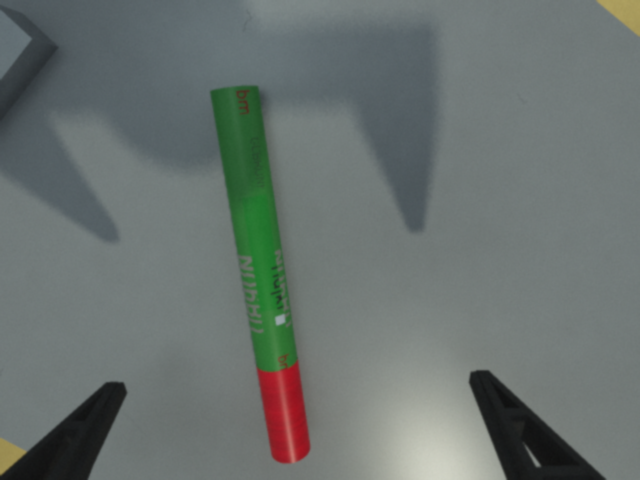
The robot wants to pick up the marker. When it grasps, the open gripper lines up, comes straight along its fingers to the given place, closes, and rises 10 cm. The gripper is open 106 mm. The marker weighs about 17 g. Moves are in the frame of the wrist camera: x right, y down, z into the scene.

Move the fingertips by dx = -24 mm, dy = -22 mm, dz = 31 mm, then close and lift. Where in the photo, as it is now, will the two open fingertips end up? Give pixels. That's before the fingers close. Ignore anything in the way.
(98, 301) and (378, 292)

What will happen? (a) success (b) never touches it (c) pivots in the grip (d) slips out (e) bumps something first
a
